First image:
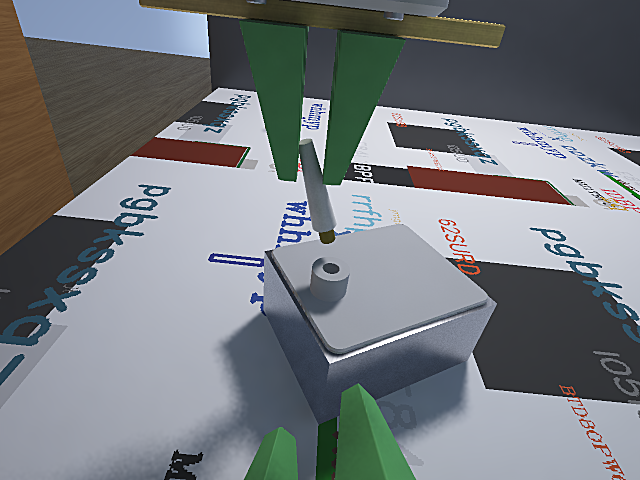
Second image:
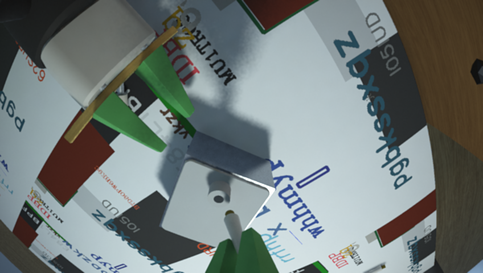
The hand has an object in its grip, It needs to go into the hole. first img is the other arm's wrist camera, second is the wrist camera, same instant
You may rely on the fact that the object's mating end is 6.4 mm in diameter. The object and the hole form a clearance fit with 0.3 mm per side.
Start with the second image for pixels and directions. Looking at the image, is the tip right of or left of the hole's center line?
right
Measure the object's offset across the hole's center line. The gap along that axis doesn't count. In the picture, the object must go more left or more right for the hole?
More left
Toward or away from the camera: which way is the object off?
Away from the camera
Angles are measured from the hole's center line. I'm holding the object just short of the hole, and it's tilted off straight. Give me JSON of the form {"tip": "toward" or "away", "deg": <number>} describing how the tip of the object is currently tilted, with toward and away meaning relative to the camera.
{"tip": "away", "deg": 13}
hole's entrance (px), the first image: (331,268)
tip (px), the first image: (328,239)
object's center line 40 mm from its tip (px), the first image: (306,150)
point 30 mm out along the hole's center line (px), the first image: (340,204)
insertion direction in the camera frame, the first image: [-0.10, 0.82, 0.56]
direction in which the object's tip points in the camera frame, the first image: [0.20, 0.80, 0.56]
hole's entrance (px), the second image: (218,199)
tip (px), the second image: (229,213)
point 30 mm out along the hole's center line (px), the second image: (214,232)
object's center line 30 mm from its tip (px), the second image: (238,241)
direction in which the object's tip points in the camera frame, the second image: [-0.21, -0.22, 0.95]
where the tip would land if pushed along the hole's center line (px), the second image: (230,206)
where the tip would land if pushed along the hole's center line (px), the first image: (326,253)
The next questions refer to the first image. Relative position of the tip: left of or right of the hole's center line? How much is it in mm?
left, 3 mm
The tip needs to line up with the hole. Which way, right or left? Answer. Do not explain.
right
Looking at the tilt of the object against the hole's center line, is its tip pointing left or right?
right
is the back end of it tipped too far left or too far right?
left
